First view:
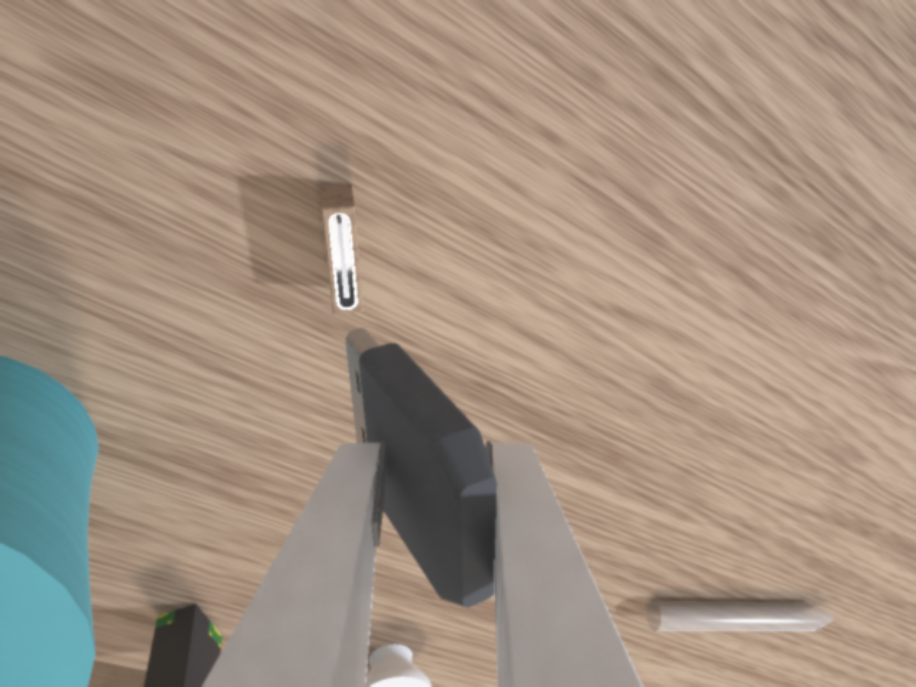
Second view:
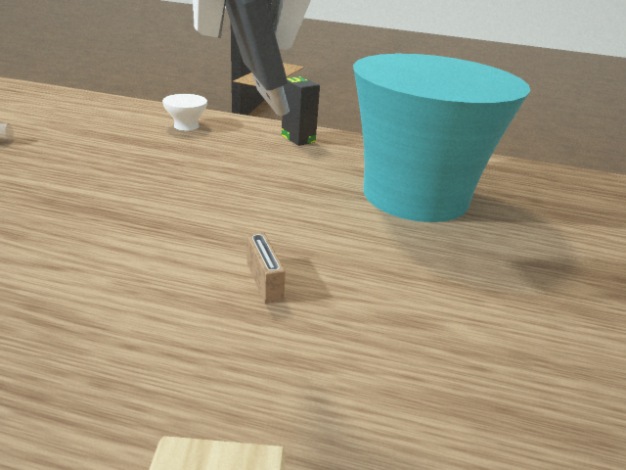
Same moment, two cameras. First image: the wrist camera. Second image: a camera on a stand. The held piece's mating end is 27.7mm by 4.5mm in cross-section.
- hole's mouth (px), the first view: (343, 263)
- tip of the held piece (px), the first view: (362, 393)
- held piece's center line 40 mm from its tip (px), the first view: (468, 532)
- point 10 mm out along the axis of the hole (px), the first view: (345, 280)
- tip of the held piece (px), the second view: (272, 99)
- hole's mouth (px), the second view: (265, 251)
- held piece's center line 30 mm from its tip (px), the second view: (247, 13)
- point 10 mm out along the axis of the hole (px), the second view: (265, 232)
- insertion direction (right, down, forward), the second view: [-0.08, 0.84, 0.53]
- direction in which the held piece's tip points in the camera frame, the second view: [0.21, 0.73, 0.65]
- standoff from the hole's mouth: 71 mm
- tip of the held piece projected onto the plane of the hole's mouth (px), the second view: (268, 263)
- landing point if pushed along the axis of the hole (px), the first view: (345, 231)
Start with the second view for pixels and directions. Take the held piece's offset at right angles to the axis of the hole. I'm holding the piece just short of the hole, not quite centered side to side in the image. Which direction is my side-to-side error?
Rightward.
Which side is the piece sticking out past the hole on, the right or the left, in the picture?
right
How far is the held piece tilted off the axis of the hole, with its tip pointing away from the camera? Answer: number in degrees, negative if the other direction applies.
8.6
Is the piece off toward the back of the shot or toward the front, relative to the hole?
Toward the front
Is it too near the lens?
Yes
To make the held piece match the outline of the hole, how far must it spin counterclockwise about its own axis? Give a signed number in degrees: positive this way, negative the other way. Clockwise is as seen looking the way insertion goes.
0.0
